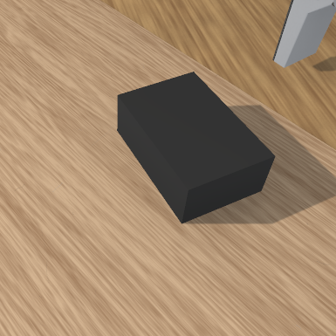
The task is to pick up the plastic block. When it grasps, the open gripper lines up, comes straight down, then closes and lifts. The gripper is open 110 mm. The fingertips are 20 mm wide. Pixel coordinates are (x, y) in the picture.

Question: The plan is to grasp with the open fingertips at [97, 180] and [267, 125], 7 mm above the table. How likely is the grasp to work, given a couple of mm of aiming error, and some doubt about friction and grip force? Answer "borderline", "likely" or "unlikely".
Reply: likely
